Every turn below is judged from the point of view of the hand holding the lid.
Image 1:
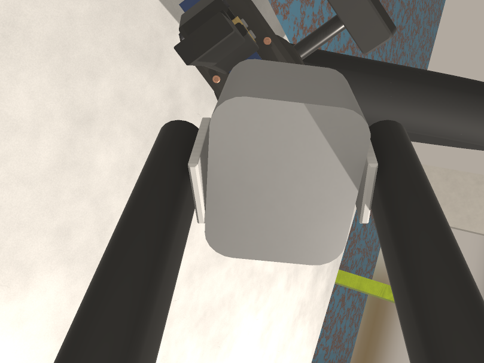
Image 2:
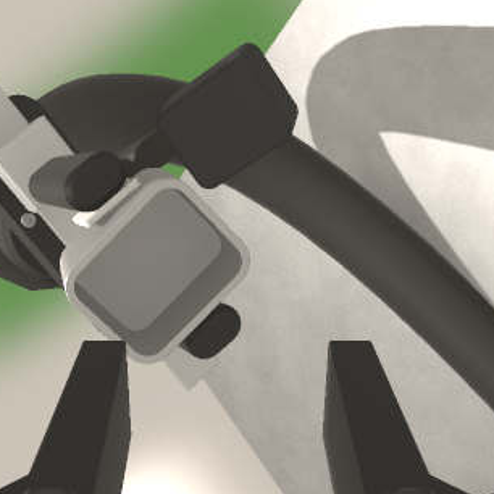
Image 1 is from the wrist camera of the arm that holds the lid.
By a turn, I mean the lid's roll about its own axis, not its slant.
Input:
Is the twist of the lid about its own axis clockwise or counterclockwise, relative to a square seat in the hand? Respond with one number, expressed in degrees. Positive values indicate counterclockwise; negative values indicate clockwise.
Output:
-7

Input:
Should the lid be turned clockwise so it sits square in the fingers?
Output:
no
